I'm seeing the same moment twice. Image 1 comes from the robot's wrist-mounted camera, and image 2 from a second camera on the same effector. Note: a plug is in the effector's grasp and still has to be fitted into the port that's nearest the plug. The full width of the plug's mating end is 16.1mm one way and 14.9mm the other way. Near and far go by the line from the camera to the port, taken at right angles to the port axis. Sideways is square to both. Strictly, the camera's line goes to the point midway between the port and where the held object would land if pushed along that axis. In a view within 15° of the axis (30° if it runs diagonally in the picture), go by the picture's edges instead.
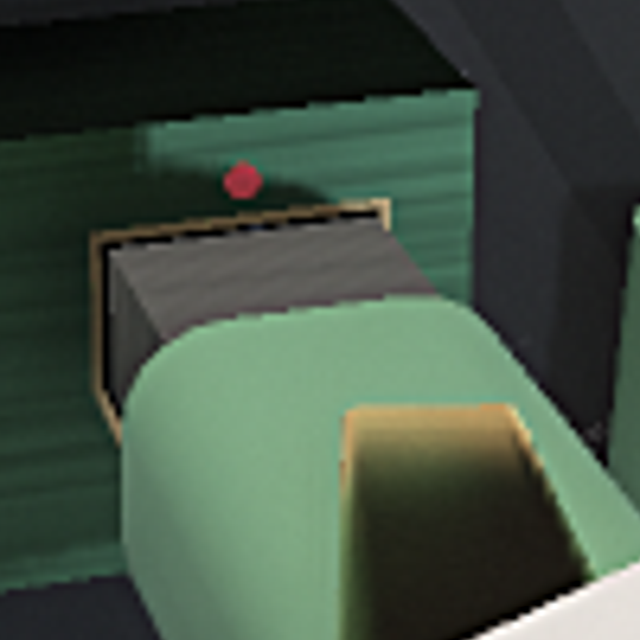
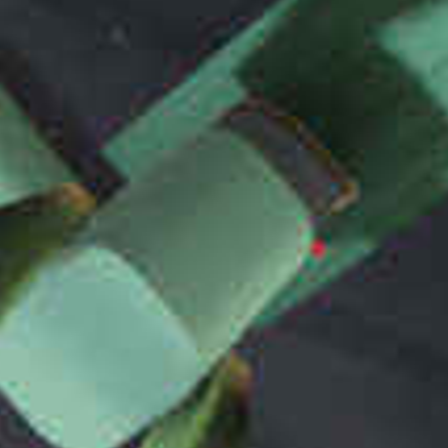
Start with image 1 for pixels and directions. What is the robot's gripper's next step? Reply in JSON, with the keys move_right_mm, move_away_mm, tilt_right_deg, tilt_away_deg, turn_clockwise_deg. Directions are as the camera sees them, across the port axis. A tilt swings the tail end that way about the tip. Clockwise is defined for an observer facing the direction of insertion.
{"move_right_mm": 0.0, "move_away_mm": 0.0, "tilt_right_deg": 0, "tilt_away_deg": 0, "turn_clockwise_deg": 0}
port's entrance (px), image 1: [242, 346]
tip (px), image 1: [244, 347]
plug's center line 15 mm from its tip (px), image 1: [320, 467]
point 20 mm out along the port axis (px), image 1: [347, 509]
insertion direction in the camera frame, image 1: [-0.28, -0.36, 0.89]
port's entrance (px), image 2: [258, 177]
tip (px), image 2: [257, 178]
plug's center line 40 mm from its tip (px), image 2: [105, 331]
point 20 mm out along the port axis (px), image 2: [189, 247]
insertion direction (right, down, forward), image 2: [0.28, -0.41, 0.87]
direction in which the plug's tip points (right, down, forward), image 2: [0.28, -0.41, 0.87]
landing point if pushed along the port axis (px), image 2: [258, 178]
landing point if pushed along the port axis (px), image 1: [243, 346]
